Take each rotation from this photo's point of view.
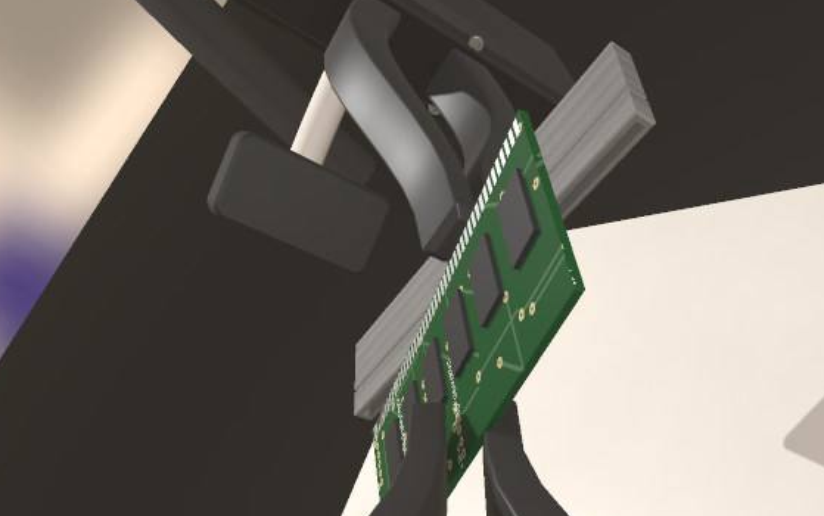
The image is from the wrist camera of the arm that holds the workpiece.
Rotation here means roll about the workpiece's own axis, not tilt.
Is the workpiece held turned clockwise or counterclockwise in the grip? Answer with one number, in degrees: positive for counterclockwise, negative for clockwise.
-21

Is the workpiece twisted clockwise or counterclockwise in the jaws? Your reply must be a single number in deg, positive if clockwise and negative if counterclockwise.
21
